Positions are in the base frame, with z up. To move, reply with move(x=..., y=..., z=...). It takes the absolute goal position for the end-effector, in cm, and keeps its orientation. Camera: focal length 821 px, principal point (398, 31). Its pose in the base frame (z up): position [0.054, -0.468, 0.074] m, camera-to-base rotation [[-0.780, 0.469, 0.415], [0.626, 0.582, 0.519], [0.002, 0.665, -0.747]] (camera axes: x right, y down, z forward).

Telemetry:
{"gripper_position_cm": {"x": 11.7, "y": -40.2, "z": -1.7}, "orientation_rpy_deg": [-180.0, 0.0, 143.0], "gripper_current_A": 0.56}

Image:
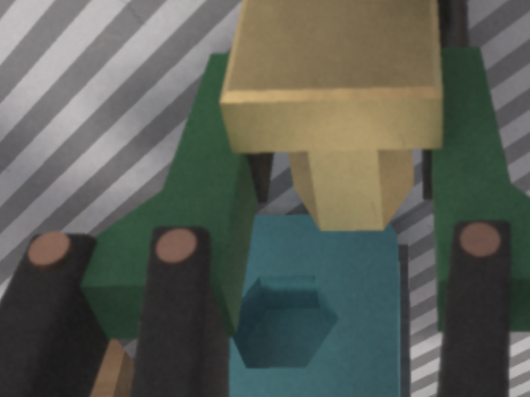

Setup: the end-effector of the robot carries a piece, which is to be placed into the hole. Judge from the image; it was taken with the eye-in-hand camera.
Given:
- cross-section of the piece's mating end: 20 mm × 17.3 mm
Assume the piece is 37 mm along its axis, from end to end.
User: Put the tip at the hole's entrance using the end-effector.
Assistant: move(x=15.1, y=-38.4, z=-1.3)
